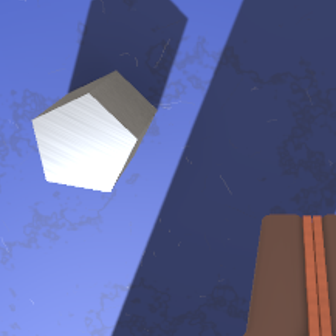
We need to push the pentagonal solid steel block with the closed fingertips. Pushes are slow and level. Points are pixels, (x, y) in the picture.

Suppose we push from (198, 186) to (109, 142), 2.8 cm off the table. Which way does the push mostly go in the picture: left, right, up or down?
left

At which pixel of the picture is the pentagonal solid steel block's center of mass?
(97, 129)

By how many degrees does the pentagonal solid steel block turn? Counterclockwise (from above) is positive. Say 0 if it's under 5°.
0
